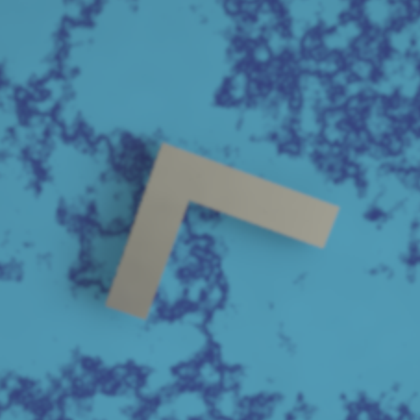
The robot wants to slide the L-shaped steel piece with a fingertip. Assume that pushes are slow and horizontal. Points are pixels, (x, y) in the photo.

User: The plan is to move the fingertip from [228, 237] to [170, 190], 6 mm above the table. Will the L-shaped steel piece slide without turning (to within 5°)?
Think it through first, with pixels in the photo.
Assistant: In the photo, it goes mostly left.
The center of mass is at [203, 218].
The push's line passes through the center of mass.
Pushing left, through the center of mass, slides it with almost no turn.
Answer: Yes
